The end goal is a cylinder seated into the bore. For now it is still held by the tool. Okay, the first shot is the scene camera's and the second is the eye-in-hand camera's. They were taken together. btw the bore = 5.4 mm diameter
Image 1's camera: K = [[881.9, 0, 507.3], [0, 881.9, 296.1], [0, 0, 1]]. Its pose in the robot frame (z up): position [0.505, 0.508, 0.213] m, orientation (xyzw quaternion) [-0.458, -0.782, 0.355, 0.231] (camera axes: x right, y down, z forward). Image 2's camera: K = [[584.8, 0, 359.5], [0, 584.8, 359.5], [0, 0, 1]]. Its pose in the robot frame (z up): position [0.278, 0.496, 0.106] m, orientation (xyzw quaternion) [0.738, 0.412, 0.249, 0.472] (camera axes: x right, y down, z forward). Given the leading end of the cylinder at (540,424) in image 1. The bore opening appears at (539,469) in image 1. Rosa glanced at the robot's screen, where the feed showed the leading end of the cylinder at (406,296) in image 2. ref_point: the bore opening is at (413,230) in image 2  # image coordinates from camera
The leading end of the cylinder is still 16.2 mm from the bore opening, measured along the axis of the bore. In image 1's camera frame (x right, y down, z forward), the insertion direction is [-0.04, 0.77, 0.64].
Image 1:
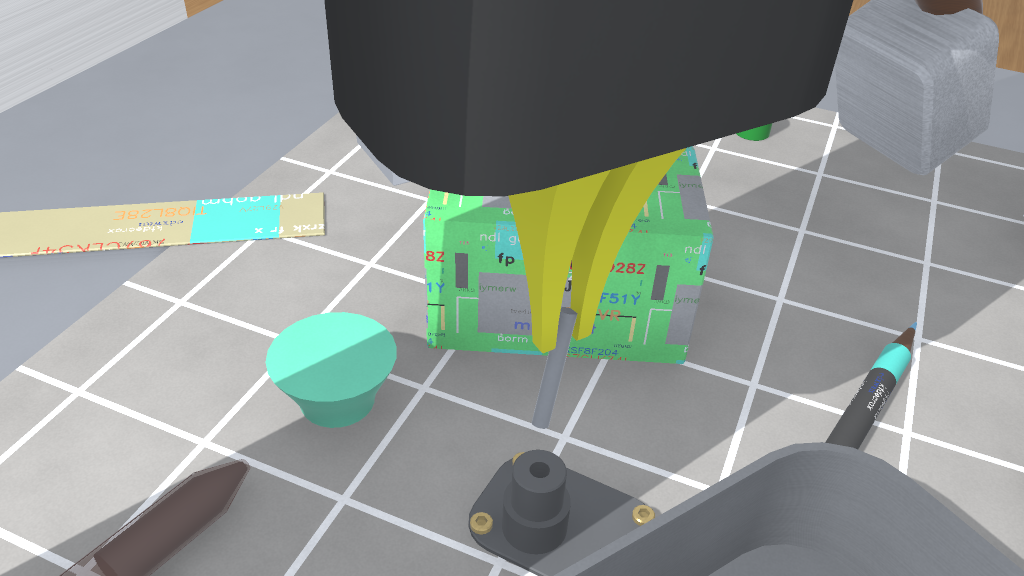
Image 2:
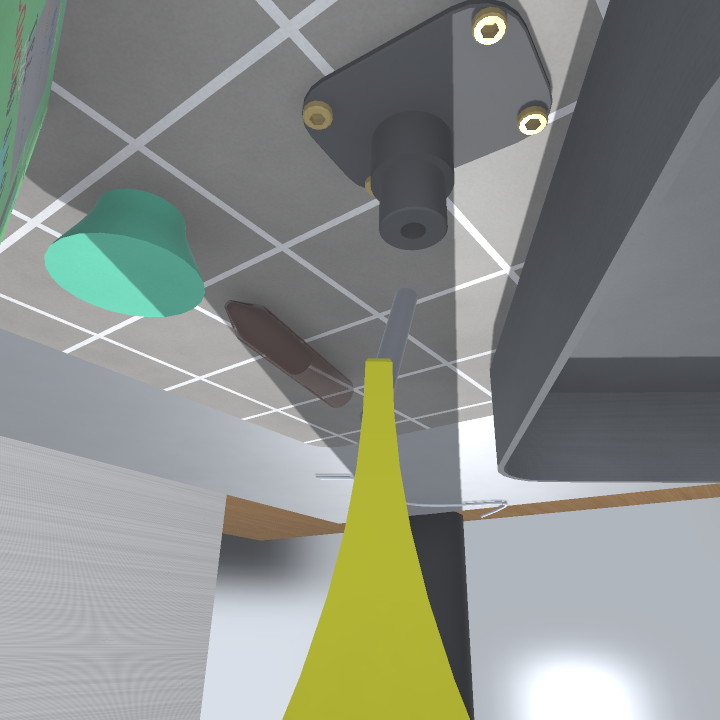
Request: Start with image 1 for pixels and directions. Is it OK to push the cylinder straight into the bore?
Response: Not yet. Tilt the cylinder's tail end 8° to the left and 20° toward the viewer, pivoting on its tip. Move the cylinder 0.9 mm to the right and 1.4 mm toward the viewer. Then slide it straight in.
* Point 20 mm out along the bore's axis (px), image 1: (544,418)
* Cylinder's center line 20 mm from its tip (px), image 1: (557,353)
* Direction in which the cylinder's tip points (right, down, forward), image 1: [-0.20, 0.92, 0.34]
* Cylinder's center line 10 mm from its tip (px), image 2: (397,330)
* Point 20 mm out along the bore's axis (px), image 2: (415,313)
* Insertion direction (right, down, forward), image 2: [0.02, -0.90, 0.43]
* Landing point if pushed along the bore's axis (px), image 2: (405,230)
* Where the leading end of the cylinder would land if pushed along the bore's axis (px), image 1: (536,465)
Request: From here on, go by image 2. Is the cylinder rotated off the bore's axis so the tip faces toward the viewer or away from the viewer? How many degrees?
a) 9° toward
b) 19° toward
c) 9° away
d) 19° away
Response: d
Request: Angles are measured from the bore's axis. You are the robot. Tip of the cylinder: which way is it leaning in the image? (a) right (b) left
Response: a
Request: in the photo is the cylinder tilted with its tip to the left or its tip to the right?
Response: right
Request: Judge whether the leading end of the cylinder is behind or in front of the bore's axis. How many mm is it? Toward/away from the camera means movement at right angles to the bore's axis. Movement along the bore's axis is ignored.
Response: 0.2 mm in front
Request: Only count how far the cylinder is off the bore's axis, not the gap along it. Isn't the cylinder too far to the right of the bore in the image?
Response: No
